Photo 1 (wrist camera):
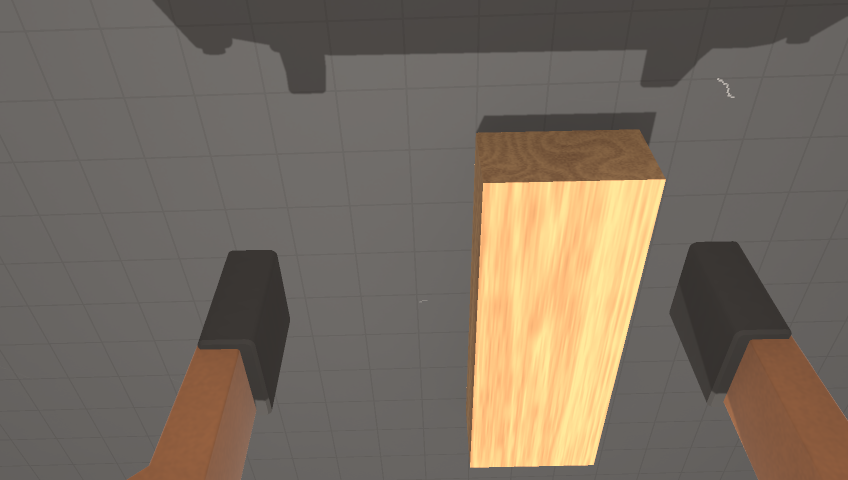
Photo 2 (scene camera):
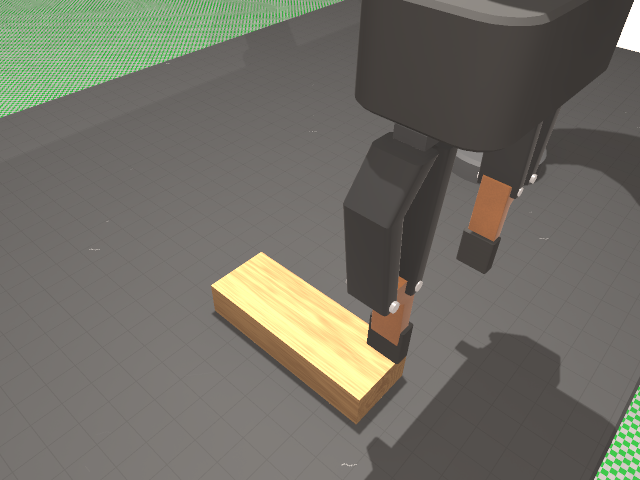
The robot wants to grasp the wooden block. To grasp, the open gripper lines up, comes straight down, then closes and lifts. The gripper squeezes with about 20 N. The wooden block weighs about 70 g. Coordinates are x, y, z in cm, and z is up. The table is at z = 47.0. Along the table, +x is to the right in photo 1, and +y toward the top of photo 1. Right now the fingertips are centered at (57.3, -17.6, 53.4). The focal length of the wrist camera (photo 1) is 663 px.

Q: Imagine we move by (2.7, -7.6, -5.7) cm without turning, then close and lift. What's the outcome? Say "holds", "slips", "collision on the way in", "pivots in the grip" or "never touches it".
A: holds

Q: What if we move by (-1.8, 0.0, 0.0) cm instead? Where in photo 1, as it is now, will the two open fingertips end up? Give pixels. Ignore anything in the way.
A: (180, 287) and (574, 280)

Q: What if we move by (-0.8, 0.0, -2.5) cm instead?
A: (264, 204) and (602, 198)

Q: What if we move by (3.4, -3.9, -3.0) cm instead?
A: (461, 318) and (740, 312)
